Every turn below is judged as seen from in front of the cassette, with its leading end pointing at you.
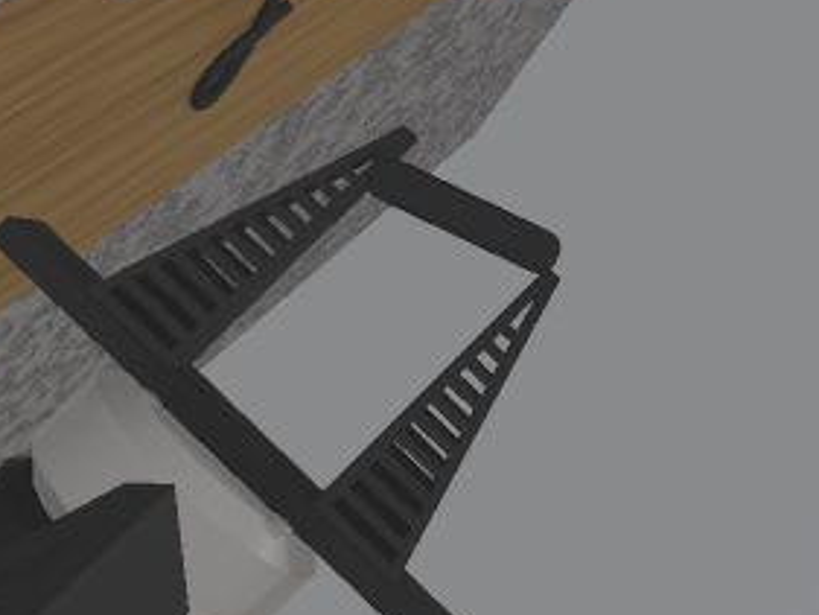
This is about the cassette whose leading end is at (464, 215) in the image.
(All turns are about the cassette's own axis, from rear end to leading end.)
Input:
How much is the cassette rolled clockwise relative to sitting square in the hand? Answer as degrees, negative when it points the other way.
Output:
-19
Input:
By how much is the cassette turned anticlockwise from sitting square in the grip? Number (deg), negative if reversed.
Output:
+19
